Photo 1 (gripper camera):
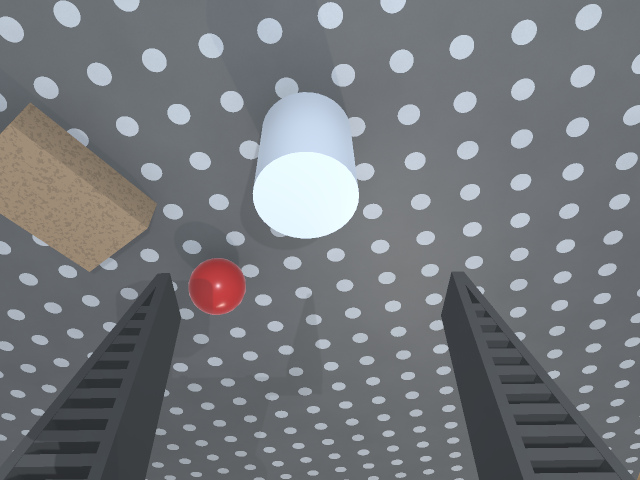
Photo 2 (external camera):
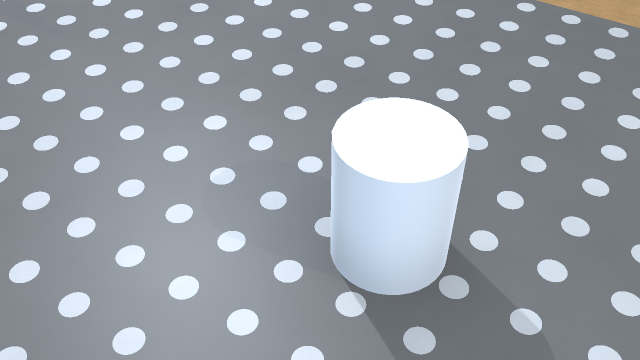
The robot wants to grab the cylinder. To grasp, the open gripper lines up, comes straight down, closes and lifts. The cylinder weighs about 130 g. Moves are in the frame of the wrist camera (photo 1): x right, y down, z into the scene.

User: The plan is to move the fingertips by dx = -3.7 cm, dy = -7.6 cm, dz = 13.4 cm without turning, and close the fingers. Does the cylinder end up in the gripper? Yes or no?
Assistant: No

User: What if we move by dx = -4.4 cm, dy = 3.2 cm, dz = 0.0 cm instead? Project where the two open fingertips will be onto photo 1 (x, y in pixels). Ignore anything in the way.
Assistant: (6, 419) and (277, 415)

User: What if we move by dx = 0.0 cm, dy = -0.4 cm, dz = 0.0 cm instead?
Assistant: (175, 280) and (446, 278)

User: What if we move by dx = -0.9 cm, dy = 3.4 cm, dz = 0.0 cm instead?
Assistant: (140, 428) and (410, 424)

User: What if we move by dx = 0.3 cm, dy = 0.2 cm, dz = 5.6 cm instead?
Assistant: (227, 285) and (417, 284)
